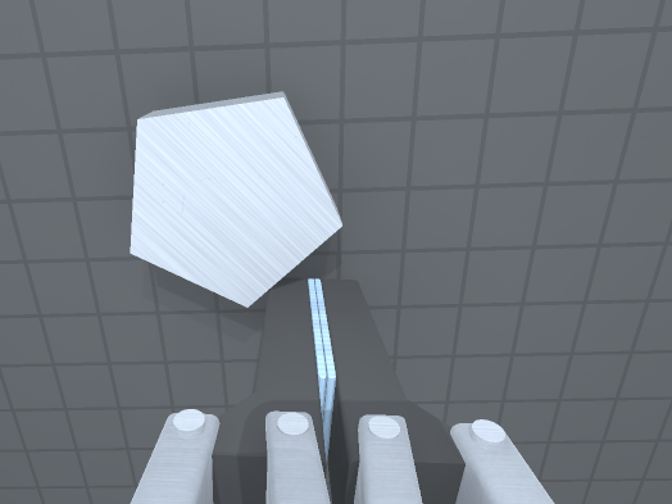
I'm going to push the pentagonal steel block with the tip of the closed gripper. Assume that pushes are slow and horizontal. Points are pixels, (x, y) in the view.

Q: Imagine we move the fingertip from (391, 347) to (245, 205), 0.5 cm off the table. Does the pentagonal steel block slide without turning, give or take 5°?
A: Yes.
